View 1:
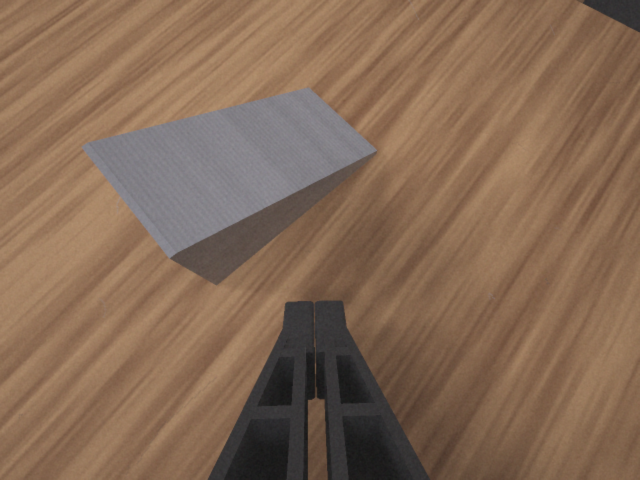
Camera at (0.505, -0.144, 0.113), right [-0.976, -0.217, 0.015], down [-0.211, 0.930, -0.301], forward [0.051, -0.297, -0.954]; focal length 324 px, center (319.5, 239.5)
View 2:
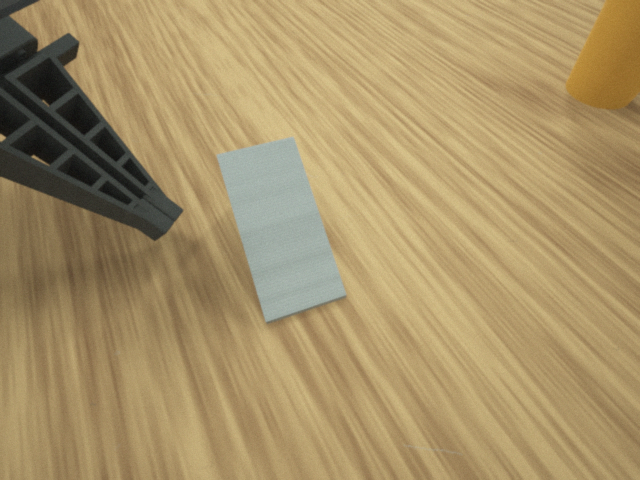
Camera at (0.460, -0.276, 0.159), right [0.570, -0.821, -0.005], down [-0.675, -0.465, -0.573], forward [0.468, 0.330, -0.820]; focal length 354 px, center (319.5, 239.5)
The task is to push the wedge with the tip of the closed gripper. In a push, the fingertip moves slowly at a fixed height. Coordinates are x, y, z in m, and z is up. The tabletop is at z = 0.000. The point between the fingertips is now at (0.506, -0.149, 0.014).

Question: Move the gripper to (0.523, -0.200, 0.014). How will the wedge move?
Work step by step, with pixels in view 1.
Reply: The push goes from (314, 324) to (299, 163).
In view 1, it goes mostly up.
The center of mass is at (236, 180).
The push's line passes right of the center of mass.
Pushing up, right of the center of mass, turns it counterclockwise.
Answer: It slides, and turns counterclockwise by about 30° (seen from above).

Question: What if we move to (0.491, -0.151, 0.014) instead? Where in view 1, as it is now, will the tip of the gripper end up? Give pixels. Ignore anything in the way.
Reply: (368, 326)
